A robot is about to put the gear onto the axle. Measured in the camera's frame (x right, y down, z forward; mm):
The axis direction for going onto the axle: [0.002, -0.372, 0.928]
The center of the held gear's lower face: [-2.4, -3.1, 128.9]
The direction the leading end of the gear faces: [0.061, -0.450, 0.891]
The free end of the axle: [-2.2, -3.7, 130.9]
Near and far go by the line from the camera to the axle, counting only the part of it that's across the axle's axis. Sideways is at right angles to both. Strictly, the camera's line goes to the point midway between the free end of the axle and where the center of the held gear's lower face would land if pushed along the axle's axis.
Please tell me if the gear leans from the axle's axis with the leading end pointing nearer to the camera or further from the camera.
Nearer

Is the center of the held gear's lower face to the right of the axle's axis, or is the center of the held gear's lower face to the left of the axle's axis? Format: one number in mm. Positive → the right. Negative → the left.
-0.2

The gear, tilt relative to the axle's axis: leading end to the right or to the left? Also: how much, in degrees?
3 deg right
